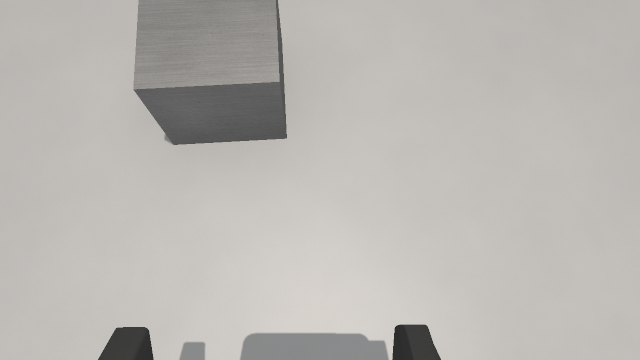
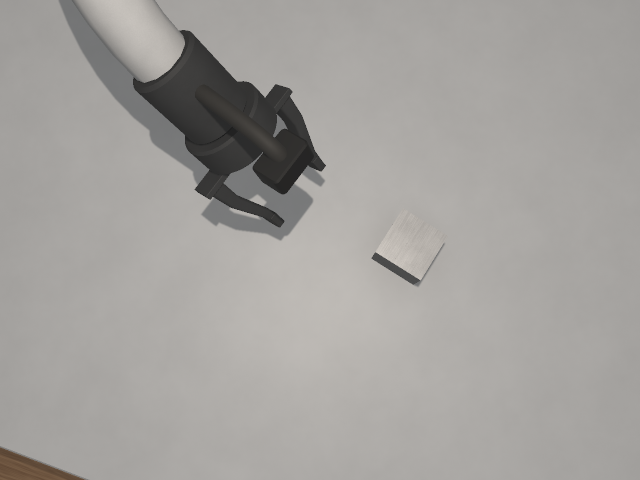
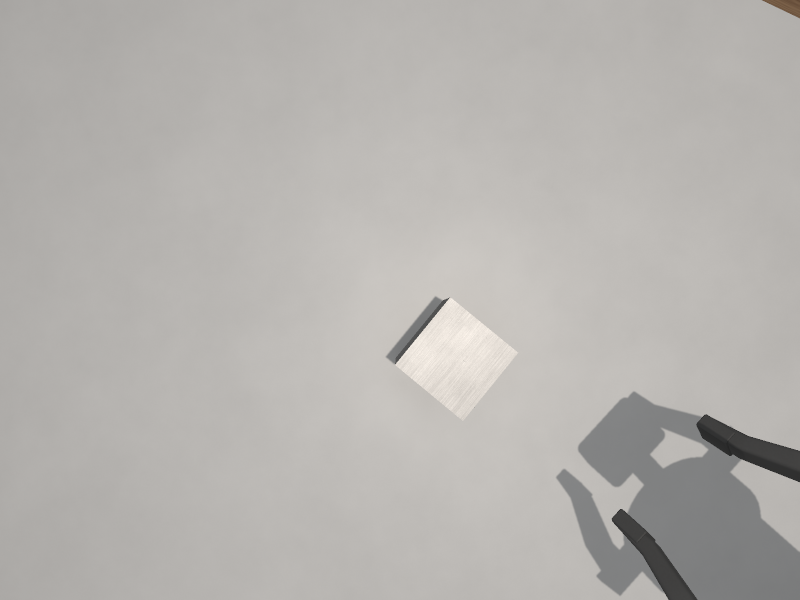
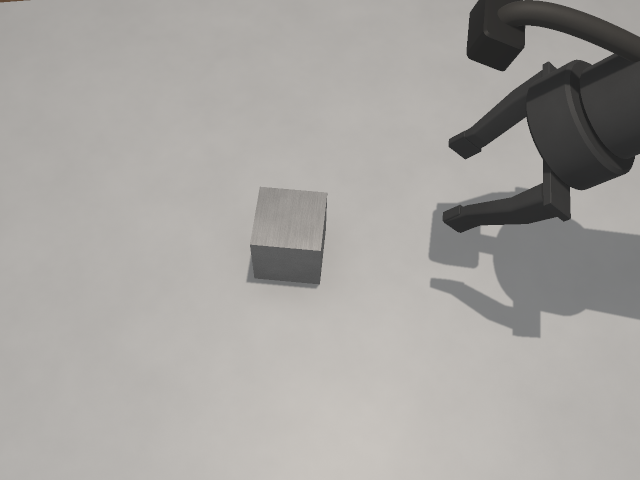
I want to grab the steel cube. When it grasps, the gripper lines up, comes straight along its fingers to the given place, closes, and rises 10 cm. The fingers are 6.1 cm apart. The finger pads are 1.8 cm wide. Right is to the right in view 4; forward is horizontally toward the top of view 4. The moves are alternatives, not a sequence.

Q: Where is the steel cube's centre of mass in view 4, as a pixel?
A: (290, 236)

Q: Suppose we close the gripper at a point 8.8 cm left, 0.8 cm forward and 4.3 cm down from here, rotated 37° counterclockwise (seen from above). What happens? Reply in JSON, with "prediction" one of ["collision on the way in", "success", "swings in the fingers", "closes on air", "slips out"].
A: {"prediction": "slips out"}

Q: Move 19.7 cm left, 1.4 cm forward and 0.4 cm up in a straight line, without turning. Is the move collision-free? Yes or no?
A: Yes
